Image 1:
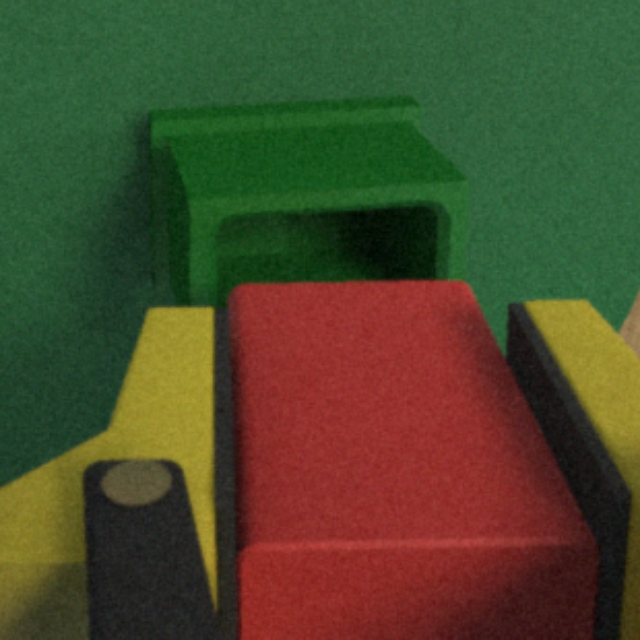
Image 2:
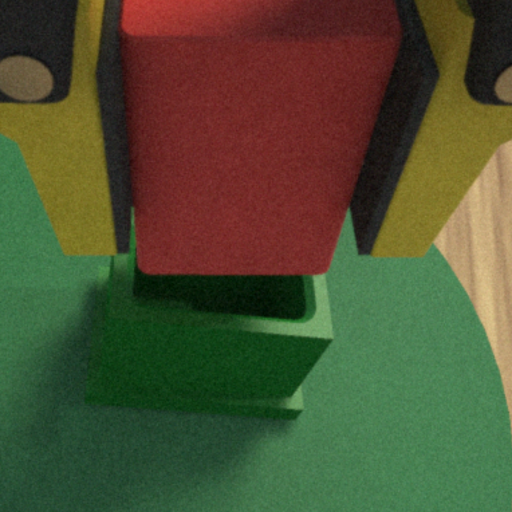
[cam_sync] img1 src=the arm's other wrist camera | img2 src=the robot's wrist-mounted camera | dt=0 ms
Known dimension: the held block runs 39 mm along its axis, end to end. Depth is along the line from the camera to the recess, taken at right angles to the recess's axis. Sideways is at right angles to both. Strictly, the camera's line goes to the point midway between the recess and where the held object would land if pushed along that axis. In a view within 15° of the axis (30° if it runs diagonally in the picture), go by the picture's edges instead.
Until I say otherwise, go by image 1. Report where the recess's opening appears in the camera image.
(330,273)

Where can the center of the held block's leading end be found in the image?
(349,338)

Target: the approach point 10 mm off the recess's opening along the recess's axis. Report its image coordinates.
(354,316)

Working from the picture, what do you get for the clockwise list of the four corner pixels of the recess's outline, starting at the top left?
(217,224), (442,208), (437,320), (218,340)

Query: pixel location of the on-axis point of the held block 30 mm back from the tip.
(396,535)

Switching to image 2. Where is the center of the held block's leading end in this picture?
(231,234)

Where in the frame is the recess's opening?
(221,268)

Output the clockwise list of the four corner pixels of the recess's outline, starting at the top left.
(137,221), (301,238), (310,317), (132,300)

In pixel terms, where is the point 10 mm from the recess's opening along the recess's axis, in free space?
(236,230)

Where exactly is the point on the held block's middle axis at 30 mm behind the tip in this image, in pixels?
(249,67)

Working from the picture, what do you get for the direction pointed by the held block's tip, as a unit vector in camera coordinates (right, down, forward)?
[0.00, 0.61, 0.79]

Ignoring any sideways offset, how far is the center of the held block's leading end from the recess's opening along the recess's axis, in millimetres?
11.3 mm

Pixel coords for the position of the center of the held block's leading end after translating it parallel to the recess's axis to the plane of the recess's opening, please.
(215,277)

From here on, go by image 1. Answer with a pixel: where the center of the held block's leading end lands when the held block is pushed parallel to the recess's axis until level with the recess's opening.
(322,289)

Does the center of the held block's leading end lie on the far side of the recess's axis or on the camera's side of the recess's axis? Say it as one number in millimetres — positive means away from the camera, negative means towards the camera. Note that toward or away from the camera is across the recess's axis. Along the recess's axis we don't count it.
+1.2

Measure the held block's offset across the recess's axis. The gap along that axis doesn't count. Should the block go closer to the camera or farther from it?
Closer

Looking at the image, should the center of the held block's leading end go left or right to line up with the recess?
right

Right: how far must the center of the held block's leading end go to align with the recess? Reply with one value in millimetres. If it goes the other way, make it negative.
+1.7

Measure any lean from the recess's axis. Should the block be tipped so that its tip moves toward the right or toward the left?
Its tip should move toward the left.

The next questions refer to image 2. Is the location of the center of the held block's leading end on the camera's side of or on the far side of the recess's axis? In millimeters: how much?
camera's side, 2.1 mm

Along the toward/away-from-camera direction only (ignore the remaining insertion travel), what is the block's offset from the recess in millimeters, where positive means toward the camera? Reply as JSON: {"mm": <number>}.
{"mm": 2.1}
